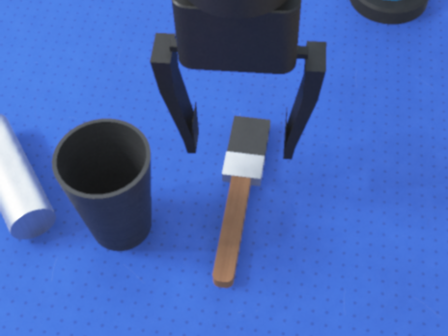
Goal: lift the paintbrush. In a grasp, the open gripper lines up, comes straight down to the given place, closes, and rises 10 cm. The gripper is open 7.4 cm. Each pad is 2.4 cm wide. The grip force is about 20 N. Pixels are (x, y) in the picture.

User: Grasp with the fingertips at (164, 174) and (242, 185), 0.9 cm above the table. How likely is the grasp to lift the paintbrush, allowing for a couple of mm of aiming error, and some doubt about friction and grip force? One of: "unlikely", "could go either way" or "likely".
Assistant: unlikely
